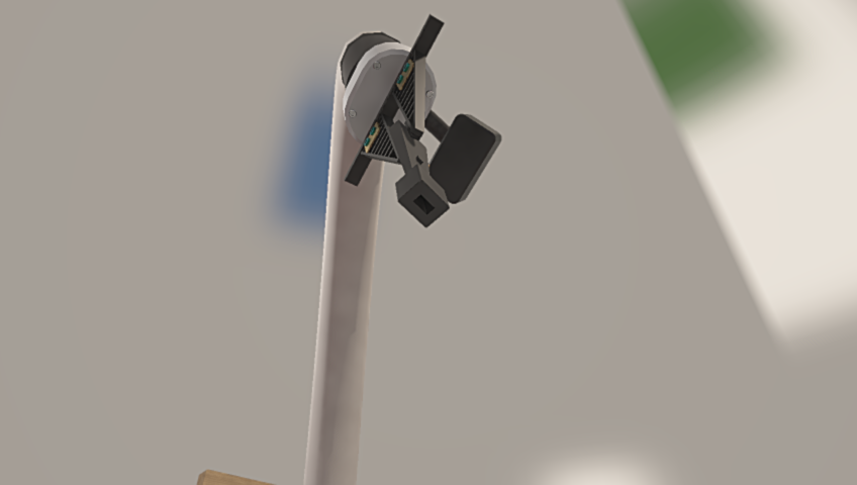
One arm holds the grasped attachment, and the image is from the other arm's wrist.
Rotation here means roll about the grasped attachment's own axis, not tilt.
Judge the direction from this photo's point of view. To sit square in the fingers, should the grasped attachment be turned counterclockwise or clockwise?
Counterclockwise

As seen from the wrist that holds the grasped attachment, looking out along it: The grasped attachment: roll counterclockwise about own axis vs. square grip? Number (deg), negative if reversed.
18
